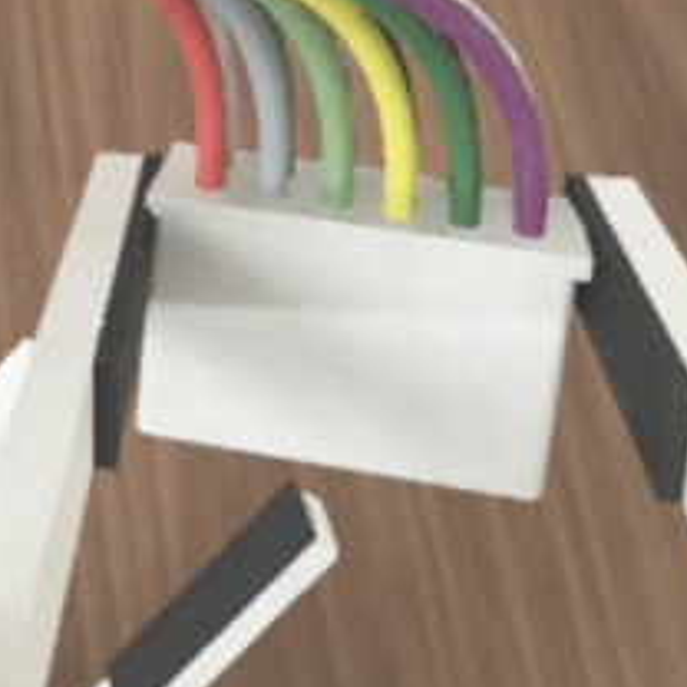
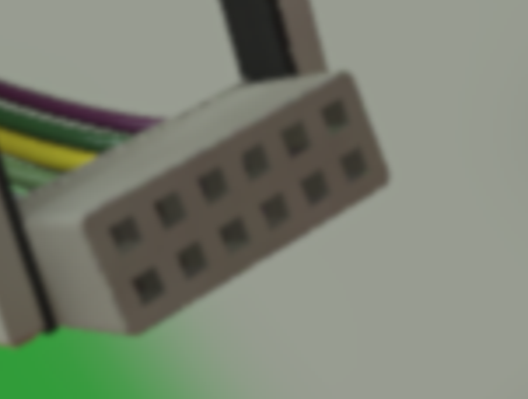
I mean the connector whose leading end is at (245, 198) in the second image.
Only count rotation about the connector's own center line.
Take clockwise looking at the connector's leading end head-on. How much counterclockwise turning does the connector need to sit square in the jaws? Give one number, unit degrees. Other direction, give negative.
-6
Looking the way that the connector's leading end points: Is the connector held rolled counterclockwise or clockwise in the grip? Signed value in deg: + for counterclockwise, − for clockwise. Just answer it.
-6
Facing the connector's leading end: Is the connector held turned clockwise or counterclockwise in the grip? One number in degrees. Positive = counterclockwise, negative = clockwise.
6
